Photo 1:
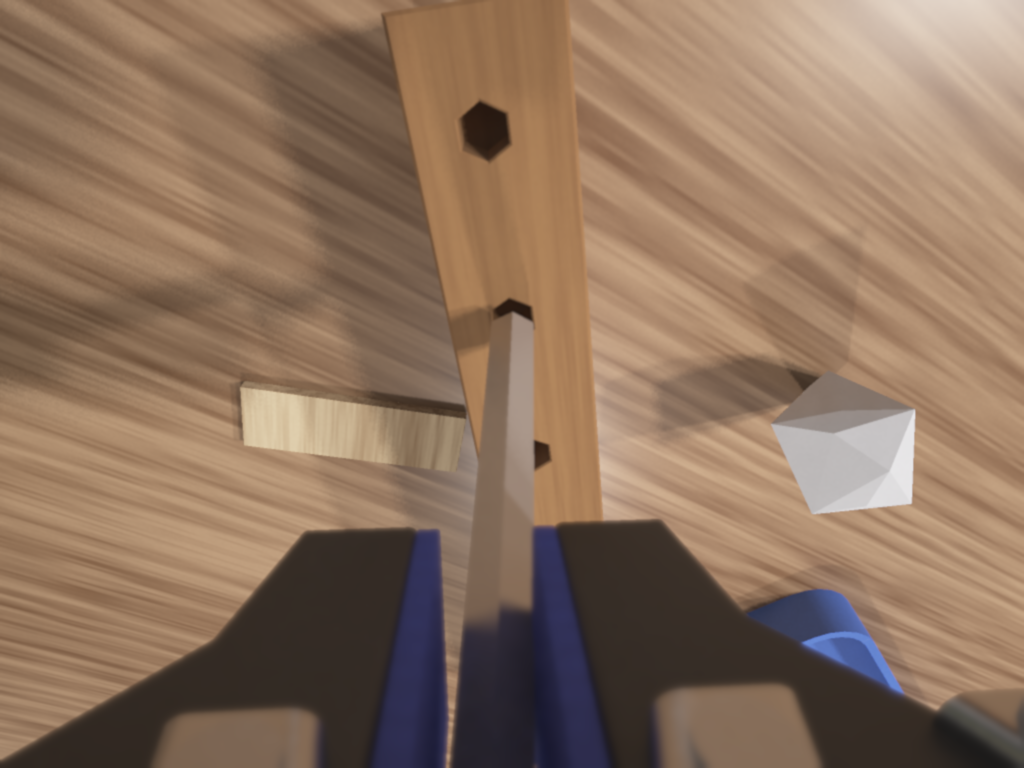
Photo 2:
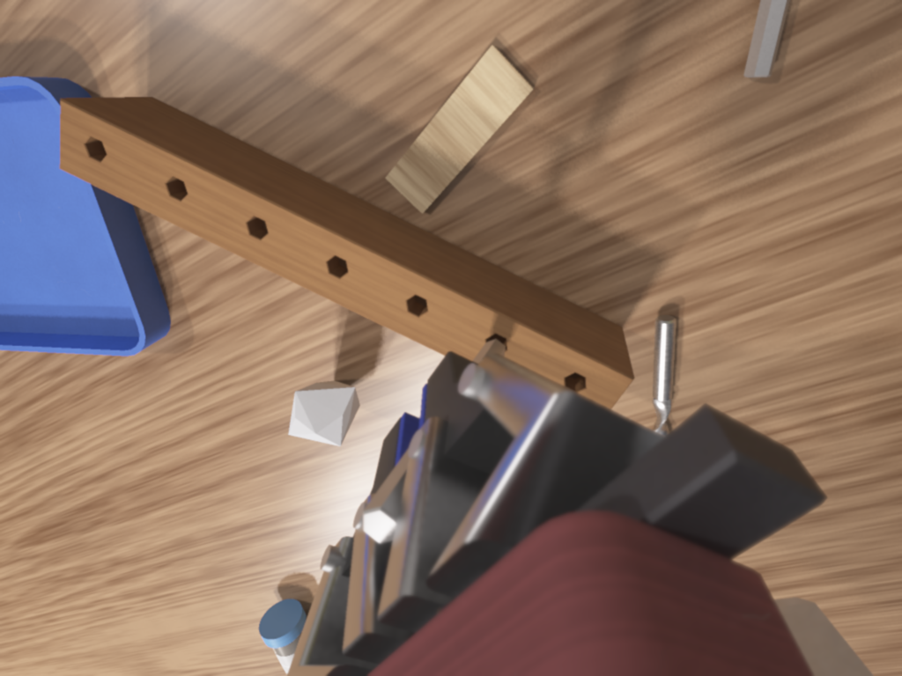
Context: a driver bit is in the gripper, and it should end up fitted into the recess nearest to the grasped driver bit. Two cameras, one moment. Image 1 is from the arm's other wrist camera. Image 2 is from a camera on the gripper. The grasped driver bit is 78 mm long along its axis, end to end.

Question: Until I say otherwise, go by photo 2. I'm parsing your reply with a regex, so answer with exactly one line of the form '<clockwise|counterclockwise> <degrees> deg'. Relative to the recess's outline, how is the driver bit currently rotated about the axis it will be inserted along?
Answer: clockwise 8 deg
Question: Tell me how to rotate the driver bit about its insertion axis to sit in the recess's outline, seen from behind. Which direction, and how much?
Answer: Counterclockwise, 8 degrees
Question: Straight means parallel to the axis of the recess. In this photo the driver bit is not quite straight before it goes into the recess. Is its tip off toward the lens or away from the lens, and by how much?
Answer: Away from the lens, 6°
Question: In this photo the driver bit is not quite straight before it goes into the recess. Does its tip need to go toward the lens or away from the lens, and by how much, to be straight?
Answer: Toward the lens, 6°
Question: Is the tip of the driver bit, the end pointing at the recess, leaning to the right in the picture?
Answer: Yes
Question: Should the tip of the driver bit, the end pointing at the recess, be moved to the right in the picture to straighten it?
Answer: No
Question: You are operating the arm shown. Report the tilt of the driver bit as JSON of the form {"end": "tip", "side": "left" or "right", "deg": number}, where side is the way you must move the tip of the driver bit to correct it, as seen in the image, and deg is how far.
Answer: {"end": "tip", "side": "left", "deg": 7}
